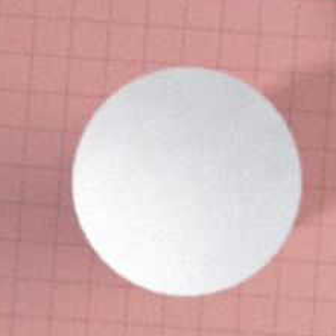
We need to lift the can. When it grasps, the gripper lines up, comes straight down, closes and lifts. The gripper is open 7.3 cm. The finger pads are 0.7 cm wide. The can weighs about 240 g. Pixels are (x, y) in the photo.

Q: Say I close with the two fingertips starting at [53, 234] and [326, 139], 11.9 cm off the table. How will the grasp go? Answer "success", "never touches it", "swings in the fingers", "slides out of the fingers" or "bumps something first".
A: success
